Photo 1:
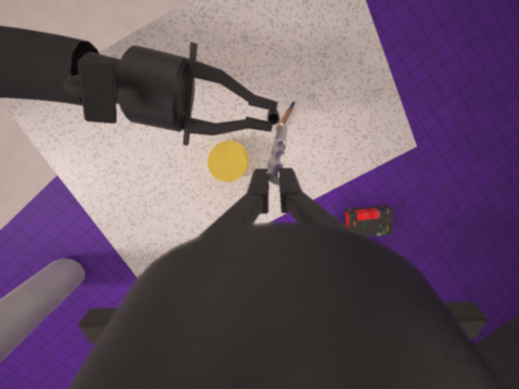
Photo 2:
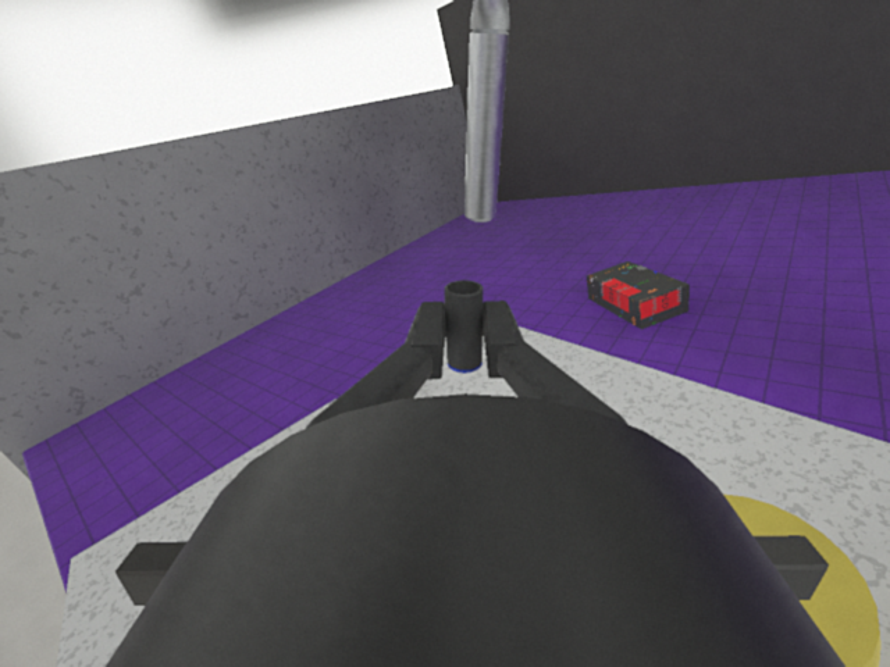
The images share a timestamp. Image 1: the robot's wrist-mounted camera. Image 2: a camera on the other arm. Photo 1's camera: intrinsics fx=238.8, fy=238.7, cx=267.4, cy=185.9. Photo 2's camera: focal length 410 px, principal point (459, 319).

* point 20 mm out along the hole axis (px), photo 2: (463, 235)
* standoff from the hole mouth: 24 mm
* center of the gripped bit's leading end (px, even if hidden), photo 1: (282, 130)
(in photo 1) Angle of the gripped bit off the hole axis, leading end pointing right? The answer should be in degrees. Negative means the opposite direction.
5
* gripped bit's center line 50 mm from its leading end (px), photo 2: (488, 59)
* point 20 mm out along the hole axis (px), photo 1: (273, 121)
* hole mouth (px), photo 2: (463, 287)
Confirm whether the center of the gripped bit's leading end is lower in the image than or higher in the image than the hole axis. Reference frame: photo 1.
lower
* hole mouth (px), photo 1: (273, 118)
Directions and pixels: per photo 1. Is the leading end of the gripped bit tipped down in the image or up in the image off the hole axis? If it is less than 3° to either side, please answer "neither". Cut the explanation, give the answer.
neither
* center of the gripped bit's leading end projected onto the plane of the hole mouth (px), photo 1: (281, 126)
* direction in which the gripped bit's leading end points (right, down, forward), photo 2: [-0.02, 0.84, 0.55]
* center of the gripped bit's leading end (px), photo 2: (479, 217)
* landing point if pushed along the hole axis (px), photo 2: (479, 275)
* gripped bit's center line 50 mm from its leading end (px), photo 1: (279, 143)
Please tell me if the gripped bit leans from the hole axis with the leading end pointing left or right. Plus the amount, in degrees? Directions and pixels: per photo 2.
left, 2°
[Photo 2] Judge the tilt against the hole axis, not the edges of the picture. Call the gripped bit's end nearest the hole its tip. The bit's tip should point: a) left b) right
b
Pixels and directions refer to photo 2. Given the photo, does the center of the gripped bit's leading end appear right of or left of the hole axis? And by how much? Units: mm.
right, 6 mm
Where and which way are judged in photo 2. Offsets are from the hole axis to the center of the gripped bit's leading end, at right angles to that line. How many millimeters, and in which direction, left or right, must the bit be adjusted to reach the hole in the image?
6 mm, left
